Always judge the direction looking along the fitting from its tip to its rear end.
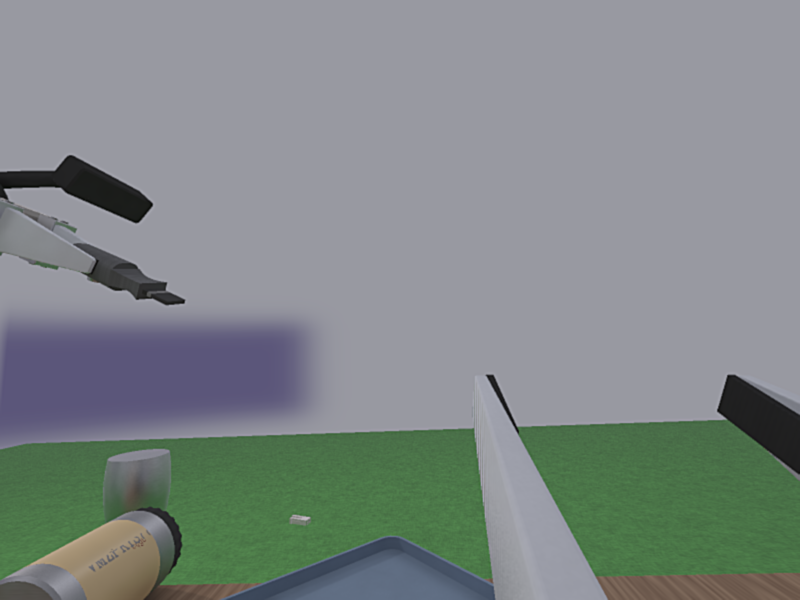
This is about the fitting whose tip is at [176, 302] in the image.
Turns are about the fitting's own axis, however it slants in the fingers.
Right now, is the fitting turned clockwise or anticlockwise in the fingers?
Anticlockwise

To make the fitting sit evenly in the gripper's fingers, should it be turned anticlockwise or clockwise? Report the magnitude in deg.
Clockwise, 16°
